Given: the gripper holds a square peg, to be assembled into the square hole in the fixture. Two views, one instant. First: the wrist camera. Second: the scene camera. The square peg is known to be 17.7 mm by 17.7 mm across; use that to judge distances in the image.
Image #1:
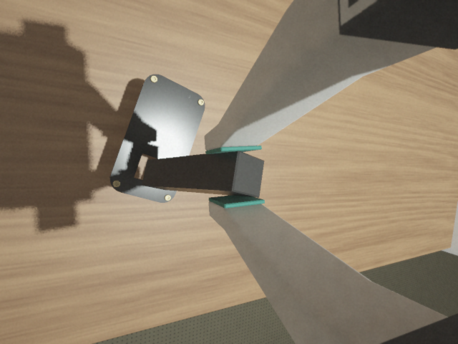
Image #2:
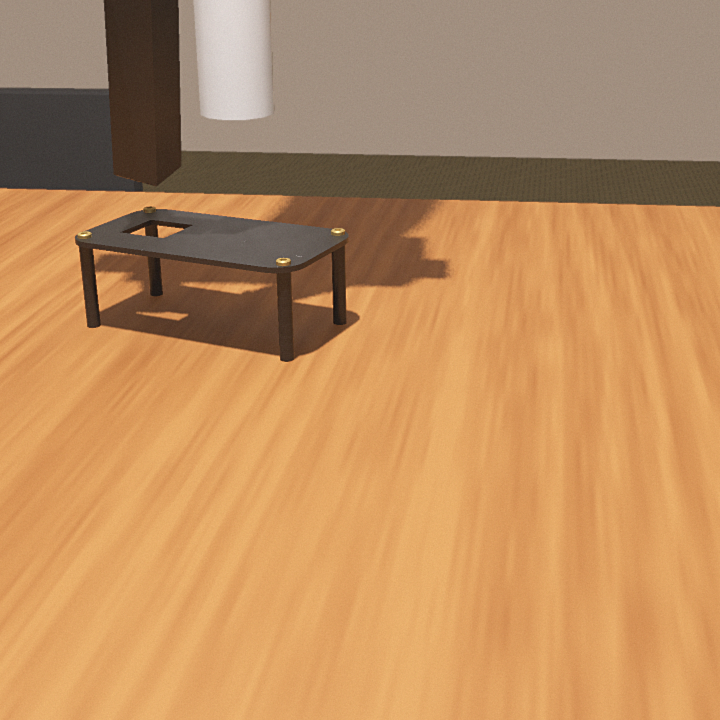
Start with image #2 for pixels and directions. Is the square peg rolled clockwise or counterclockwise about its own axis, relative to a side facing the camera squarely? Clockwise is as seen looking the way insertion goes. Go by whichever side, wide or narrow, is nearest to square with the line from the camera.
Clockwise

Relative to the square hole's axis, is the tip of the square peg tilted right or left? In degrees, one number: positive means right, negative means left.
-2.2

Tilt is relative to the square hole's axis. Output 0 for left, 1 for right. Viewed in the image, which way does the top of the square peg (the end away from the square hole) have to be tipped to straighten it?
0

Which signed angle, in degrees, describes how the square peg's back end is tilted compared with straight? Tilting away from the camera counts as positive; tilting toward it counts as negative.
-15.5°

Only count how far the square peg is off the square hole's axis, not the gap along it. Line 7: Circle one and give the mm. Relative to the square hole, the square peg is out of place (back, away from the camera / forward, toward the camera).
Back, away from the camera, 1 mm

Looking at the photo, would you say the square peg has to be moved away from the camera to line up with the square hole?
No

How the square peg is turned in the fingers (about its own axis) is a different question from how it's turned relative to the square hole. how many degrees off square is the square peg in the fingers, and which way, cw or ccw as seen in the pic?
16.8° cw

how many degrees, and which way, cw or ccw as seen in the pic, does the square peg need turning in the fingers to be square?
16.8° ccw

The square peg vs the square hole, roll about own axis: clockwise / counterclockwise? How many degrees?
4.3° counterclockwise

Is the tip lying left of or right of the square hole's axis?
Left

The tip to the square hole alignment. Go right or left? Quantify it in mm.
2 mm right
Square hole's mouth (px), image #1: (150, 169)
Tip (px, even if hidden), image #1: (155, 175)
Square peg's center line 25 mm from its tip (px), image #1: (174, 175)
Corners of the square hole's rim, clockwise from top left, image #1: (142, 153), (166, 161), (158, 184), (133, 177)
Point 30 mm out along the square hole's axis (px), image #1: (159, 174)
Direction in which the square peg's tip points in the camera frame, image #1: [-0.67, 0.01, 0.74]
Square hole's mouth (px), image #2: (157, 228)
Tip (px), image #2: (148, 171)
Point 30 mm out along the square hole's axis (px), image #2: (150, 147)
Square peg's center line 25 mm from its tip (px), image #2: (145, 107)
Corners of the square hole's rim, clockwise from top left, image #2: (119, 232), (150, 219), (193, 224), (163, 238)
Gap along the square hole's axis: 21 mm
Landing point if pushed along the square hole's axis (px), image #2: (152, 228)
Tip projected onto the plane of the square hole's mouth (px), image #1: (149, 171)
